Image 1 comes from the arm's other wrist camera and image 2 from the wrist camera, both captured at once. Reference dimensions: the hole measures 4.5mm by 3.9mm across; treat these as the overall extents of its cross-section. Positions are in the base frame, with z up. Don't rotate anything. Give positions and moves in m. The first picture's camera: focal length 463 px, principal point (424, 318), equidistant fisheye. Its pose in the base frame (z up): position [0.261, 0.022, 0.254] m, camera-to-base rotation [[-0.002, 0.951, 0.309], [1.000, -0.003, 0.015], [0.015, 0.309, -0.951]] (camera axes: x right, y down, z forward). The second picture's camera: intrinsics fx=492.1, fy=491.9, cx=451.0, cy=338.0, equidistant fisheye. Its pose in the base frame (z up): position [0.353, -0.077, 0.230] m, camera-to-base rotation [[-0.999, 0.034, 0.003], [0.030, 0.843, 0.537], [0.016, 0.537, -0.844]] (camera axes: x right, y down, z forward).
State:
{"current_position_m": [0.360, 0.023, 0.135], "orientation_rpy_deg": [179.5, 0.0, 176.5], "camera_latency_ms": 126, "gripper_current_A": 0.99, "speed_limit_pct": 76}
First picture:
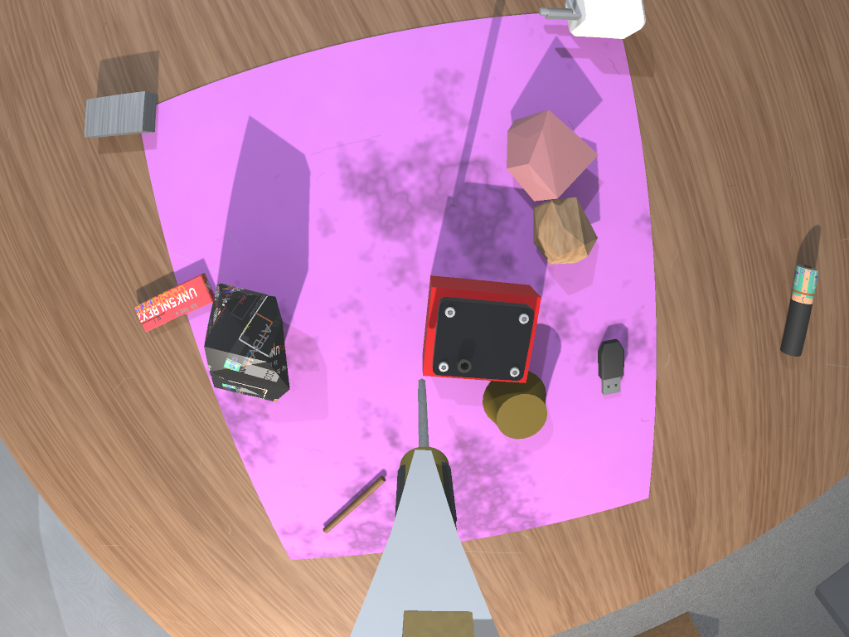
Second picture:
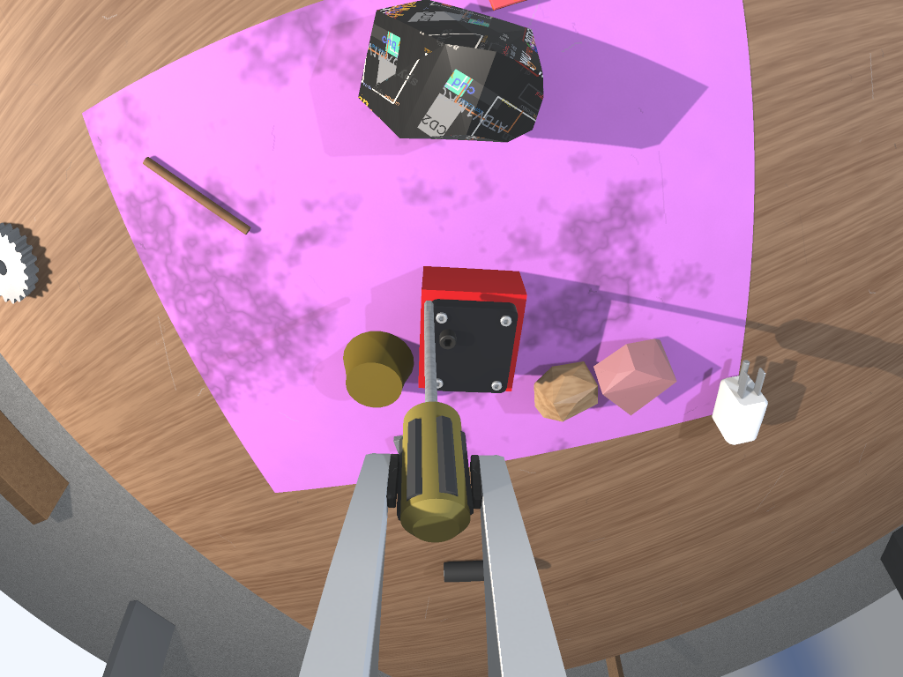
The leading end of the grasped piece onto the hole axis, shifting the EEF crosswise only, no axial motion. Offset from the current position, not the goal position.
[-0.008, 0.022, 0.000]

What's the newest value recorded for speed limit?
76%
